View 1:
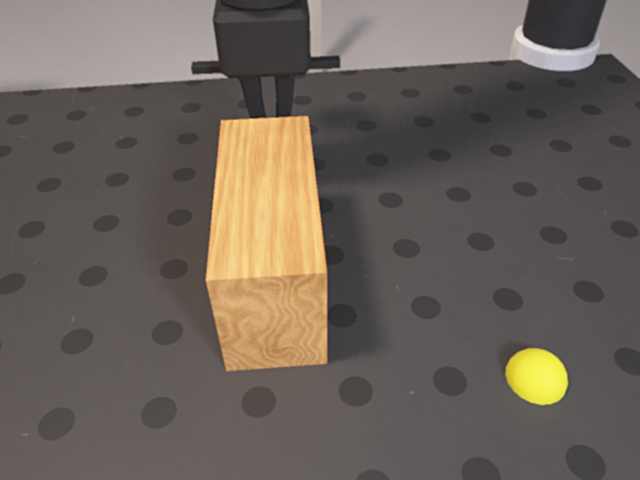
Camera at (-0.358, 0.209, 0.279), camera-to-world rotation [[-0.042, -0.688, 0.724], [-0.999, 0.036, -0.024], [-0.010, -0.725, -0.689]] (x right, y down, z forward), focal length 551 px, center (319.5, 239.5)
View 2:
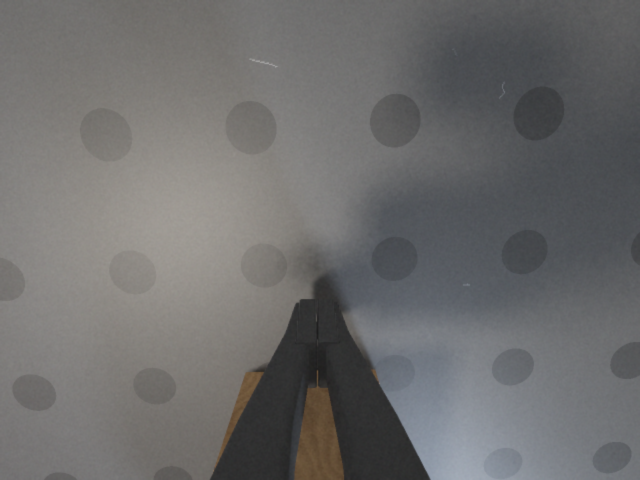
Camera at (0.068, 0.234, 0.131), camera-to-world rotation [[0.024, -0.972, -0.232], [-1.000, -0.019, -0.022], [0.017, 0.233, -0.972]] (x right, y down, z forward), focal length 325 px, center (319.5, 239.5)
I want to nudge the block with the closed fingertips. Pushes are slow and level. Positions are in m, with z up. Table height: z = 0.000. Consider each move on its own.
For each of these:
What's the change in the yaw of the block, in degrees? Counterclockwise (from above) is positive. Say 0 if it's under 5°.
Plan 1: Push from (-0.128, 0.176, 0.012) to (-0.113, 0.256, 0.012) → -42
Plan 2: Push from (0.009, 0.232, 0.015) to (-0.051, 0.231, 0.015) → 0
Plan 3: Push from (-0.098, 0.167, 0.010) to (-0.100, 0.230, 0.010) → 0
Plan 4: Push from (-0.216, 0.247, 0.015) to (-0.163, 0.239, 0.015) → 0
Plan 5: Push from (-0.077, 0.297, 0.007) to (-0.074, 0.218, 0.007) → -39
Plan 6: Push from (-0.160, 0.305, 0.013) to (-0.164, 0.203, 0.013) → 39
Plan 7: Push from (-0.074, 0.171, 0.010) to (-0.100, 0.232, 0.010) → 0
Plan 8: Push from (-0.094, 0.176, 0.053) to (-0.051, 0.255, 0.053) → 37
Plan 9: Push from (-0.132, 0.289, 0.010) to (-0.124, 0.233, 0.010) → 26
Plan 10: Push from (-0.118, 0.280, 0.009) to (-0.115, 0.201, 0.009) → 45
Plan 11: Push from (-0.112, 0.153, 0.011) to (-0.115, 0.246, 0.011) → -35
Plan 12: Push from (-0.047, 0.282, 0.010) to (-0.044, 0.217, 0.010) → -37
